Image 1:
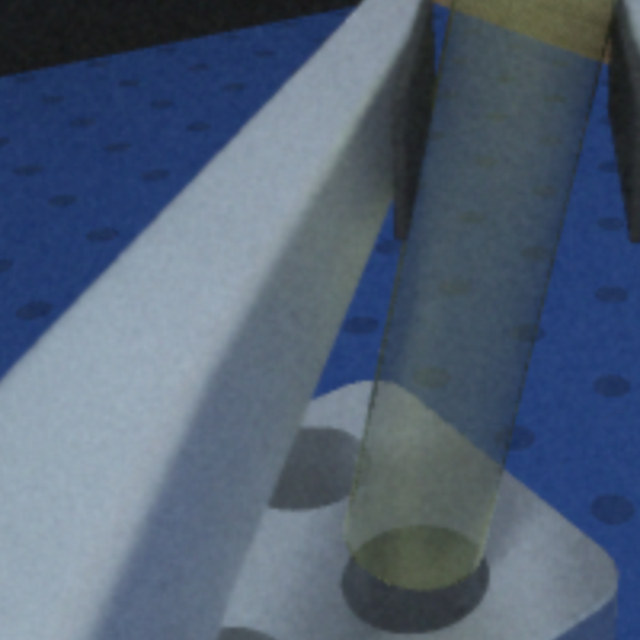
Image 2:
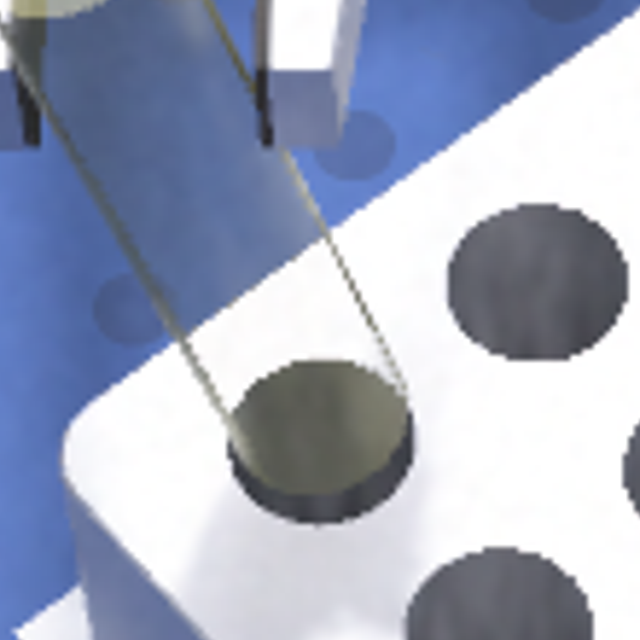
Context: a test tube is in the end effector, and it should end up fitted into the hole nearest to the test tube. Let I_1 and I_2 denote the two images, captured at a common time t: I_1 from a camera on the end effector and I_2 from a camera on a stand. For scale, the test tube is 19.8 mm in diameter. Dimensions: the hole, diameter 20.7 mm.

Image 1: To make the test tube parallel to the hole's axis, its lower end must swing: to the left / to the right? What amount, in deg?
right, 11.2°

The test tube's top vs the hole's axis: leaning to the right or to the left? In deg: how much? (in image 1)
right, 11.2°
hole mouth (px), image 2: x=321, y=440
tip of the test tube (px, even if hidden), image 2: x=322, y=417
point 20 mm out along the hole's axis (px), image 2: x=313, y=353
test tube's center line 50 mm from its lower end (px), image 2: x=204, y=198
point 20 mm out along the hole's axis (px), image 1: x=414, y=453
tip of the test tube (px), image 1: x=413, y=541
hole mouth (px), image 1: x=416, y=576
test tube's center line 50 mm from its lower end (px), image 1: x=485, y=219
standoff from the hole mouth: 5.7 mm
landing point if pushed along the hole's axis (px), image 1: x=413, y=575
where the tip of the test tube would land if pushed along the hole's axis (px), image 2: x=325, y=442
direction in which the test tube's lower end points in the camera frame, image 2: [0.15, 0.49, 0.86]

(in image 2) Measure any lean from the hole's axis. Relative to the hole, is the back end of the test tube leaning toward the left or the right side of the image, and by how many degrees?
Toward the left side, 11.2 degrees

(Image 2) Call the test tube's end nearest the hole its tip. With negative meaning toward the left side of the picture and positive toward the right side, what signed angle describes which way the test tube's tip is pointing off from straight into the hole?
+11.2°
